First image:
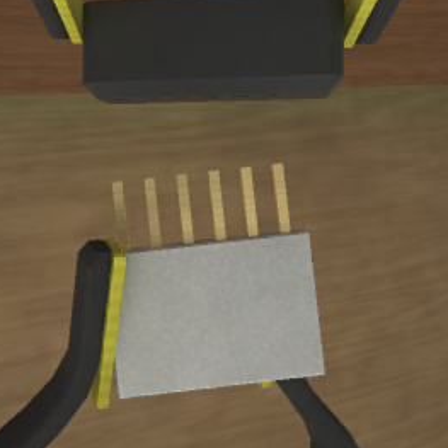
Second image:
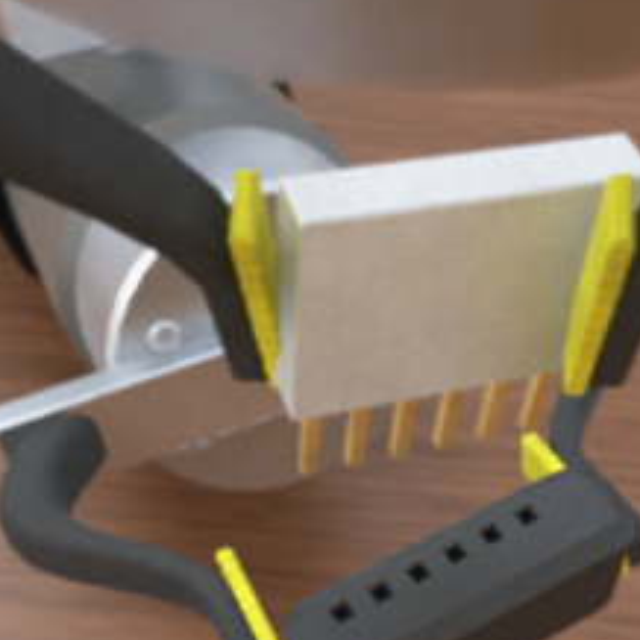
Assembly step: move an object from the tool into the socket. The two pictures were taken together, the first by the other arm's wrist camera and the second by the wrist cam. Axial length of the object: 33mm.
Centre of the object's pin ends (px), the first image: (197, 172)
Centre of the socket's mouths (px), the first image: (195, 97)
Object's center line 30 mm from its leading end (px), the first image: (218, 363)
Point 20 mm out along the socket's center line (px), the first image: (195, 216)
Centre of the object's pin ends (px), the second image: (420, 447)
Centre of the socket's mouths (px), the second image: (437, 561)
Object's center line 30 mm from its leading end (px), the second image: (467, 204)
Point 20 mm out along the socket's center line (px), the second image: (446, 447)
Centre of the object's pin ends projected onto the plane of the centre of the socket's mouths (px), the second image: (416, 518)
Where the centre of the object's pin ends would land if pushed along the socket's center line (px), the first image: (196, 91)
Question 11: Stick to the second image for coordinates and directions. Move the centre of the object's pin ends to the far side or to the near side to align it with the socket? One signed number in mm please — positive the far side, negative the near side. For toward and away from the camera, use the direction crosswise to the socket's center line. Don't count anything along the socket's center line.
-6.0
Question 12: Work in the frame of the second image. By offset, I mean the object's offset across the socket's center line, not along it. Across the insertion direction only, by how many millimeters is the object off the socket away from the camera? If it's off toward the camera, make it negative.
+6.0 mm
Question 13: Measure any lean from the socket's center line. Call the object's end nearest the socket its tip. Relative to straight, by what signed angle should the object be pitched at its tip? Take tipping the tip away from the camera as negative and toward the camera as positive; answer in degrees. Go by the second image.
-2°
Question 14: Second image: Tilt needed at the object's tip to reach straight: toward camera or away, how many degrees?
Away, 2°
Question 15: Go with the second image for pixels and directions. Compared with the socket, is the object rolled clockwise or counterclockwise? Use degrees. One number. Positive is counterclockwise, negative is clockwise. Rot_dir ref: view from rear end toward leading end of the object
-12
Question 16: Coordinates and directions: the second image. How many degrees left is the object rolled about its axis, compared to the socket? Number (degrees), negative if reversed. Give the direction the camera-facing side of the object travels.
12
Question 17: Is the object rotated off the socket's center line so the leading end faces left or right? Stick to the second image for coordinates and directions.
Left
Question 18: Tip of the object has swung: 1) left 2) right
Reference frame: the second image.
1
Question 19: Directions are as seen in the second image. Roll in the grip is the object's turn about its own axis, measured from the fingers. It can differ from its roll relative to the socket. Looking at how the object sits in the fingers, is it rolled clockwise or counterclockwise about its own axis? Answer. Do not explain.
Counterclockwise
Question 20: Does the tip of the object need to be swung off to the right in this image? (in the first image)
Yes.
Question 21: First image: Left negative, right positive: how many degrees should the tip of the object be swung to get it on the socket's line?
6°
